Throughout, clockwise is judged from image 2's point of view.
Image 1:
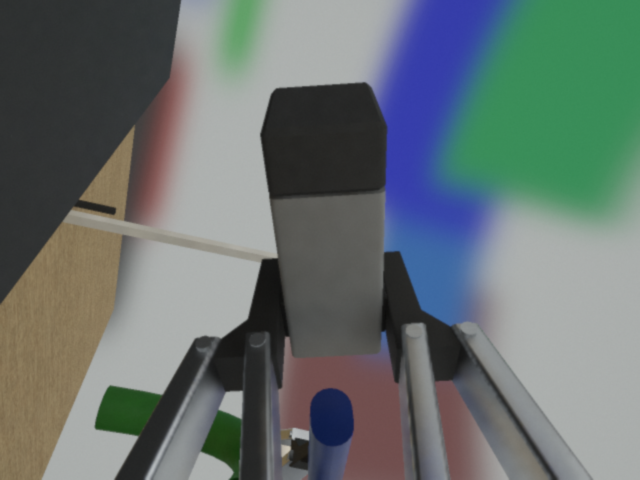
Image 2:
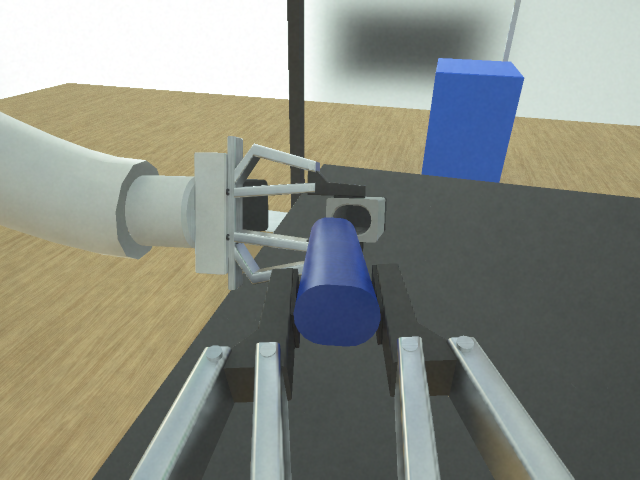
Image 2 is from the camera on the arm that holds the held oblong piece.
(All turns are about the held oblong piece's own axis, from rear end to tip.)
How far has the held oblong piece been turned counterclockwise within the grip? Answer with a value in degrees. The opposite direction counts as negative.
-6
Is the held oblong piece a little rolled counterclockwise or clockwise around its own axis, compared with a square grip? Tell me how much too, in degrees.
6° clockwise
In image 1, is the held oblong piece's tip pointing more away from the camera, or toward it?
Toward
